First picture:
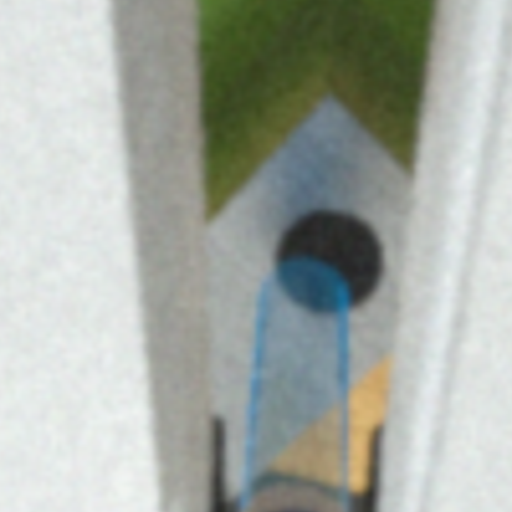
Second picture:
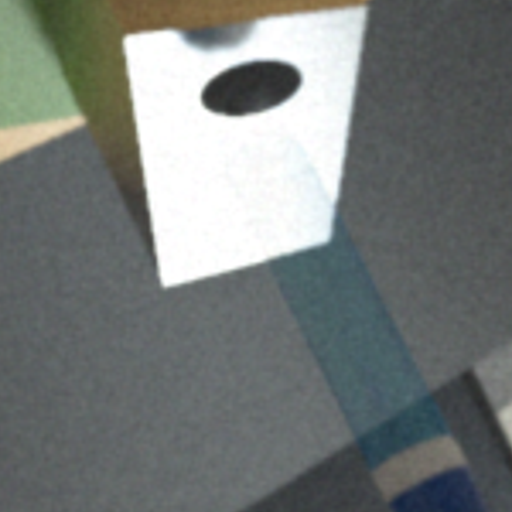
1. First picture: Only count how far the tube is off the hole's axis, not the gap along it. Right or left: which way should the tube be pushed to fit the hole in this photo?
It should be pushed to the right.
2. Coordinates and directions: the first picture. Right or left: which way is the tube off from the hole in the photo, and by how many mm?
Left, 3.2 mm
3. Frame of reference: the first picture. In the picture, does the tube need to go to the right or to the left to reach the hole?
It needs to go to the right.
